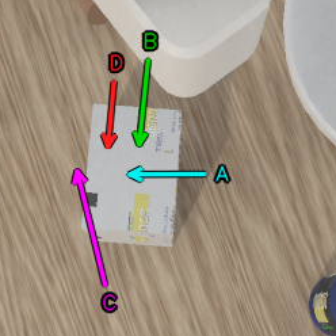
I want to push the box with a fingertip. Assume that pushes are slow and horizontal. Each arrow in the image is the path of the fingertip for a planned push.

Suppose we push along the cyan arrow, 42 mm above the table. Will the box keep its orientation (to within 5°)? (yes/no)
yes

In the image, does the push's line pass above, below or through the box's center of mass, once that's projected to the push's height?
Through it

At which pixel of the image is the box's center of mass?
(135, 179)

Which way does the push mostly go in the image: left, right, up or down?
left

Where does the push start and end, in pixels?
From (204, 174) to (129, 174)
